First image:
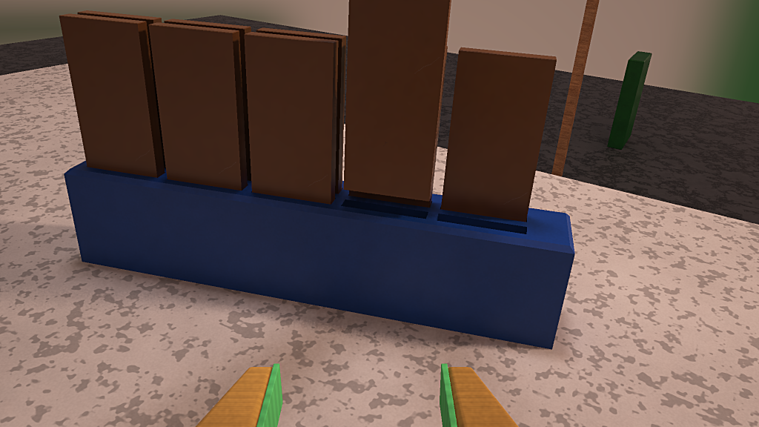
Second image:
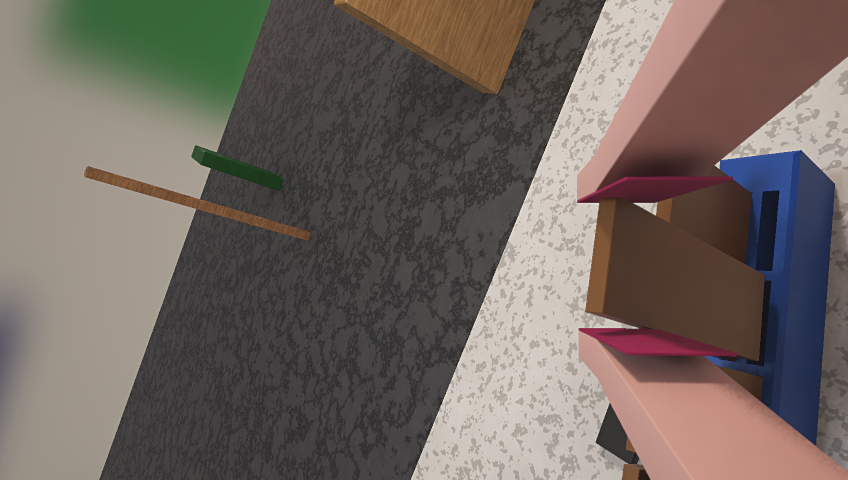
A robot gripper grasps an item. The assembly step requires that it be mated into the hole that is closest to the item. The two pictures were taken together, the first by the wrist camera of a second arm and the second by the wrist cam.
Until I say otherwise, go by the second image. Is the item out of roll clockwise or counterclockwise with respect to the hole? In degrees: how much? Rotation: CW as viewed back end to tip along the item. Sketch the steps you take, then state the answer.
Across its tip, its midline runs from [750, 360] to [757, 275]
Matched to the hole, that would run from [749, 360] to [757, 275]
So it's rolled about 1° counterclockwise
Answer: 1° counterclockwise
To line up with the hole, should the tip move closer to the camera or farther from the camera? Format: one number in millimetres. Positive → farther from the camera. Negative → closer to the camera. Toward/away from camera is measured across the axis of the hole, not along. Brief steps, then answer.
The second image: tip at [754, 317], hole at [758, 322]
The first image: tip at [387, 192], hole at [384, 208]
Let g be the gap along the axis, d the offset away from the second image's camera, and s the offset downward in the second image
s ≈ -1.0 mm
In the second image it looks 2.0 mm out along the axis: 0.37 g + 0.93 d + 0.01 s = 2.0
In the first image it looks 5.6 mm out along the axis: 0.9 g + 0.38 d + 0.22 s = 5.6
Solving: g = 6.7 mm, d = -0.5 mm
Answer: +0.5
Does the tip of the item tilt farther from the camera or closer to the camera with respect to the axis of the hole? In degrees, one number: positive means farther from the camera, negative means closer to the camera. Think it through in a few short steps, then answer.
If it were straight, the item would be seen about 22° from end-on
It's seen about 22° from end-on
Its back end leans 22 - 22 = 0°
Answer: 0
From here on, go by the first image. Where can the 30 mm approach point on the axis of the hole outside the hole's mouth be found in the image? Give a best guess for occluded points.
[389, 127]
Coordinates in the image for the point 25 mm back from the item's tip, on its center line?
[391, 123]
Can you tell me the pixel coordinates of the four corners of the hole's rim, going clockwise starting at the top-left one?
[345, 199], [428, 212], [426, 218], [340, 205]
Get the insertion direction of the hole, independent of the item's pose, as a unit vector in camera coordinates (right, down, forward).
[-0.05, 0.89, 0.45]
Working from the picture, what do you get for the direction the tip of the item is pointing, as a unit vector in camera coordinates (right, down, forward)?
[-0.05, 0.89, 0.45]
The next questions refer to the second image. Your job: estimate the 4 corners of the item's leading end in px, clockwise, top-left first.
[749, 274], [765, 275], [759, 361], [742, 359]
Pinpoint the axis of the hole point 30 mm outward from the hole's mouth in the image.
[721, 306]
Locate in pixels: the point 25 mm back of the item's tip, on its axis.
[722, 303]
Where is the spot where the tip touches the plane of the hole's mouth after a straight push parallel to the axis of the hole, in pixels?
[761, 320]
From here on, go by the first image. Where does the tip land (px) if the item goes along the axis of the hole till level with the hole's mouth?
[386, 210]
